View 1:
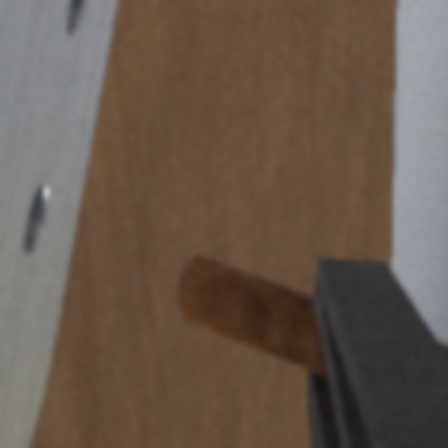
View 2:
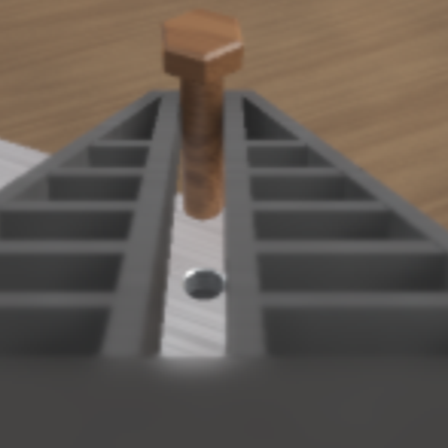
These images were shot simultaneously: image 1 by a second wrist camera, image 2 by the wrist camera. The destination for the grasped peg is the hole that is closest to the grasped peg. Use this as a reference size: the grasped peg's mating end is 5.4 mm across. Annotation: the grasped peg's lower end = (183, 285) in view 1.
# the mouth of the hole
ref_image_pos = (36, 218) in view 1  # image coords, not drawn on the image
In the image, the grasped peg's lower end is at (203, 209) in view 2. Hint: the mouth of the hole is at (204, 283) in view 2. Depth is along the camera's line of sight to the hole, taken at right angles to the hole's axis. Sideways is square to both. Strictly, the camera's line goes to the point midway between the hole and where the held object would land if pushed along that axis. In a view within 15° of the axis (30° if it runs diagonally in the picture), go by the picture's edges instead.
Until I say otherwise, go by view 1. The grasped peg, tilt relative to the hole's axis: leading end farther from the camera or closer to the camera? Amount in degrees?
1.8 deg farther
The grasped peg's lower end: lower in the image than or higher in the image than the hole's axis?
Lower
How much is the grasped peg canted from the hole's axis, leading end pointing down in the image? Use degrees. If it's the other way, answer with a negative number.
-1.2
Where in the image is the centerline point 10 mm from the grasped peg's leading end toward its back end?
(287, 323)
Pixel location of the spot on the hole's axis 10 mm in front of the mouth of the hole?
(131, 250)
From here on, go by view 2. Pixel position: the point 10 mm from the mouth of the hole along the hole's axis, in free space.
(203, 231)
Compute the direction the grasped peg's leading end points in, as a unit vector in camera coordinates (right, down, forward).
[0.00, 0.84, 0.54]
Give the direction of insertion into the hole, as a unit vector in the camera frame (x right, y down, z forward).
[0.00, 0.86, 0.51]
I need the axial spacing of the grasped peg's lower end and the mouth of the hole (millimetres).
16
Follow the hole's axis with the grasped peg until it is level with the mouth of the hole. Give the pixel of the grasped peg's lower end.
(203, 295)
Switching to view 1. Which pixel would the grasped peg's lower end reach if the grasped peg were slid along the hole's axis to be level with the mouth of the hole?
(28, 231)
